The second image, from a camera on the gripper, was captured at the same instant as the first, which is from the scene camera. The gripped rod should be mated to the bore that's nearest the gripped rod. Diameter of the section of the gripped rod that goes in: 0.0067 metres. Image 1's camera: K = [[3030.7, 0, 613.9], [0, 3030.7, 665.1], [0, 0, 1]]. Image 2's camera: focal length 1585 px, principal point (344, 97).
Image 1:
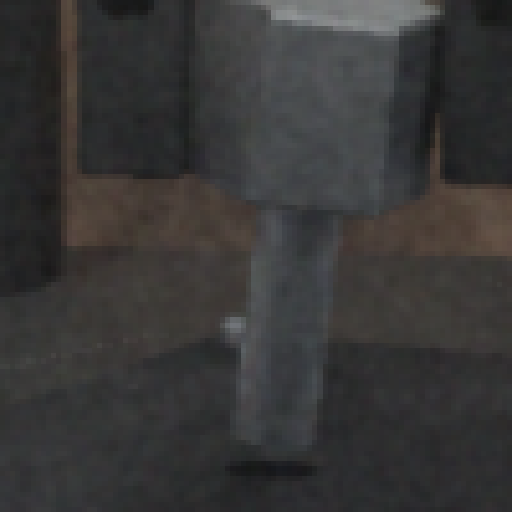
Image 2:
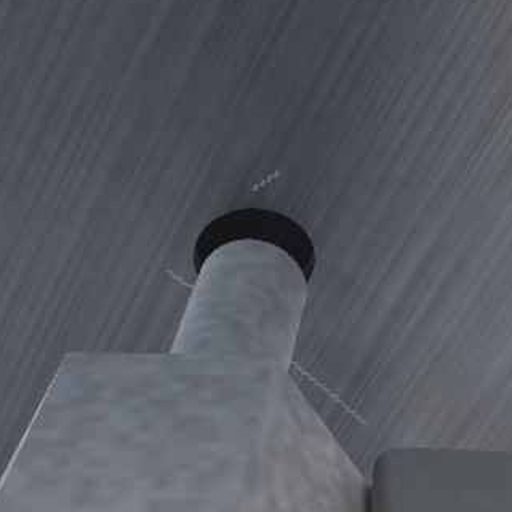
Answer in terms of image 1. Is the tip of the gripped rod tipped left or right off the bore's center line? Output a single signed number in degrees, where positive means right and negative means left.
-6

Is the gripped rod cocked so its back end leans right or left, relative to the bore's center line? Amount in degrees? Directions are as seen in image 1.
Right, 6°

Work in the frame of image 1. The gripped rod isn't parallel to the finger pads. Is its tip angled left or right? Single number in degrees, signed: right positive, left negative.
-7

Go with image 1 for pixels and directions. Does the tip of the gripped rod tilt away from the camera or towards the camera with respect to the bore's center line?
Away

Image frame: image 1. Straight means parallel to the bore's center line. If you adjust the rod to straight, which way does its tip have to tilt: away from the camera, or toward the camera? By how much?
Toward the camera, 8 degrees
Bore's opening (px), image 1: (272, 469)
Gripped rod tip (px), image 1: (272, 435)
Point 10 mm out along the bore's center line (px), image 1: (272, 348)
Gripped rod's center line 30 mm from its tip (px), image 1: (317, 73)
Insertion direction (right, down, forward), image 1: [-0.03, 0.96, 0.27]
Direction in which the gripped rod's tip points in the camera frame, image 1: [-0.16, 0.91, 0.38]
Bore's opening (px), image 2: (254, 258)
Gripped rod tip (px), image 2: (252, 287)
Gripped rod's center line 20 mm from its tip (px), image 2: (191, 485)
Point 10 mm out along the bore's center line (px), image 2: (247, 361)
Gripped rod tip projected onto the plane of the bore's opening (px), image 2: (254, 260)
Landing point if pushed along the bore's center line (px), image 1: (272, 469)
